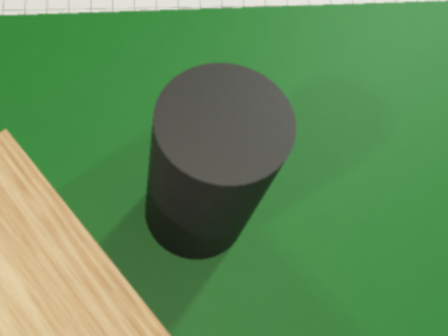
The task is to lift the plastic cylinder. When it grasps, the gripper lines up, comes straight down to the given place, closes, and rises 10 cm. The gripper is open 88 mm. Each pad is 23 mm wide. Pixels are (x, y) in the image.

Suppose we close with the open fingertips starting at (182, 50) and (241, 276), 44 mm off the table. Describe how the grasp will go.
It's held firmly, and lifts cleanly.
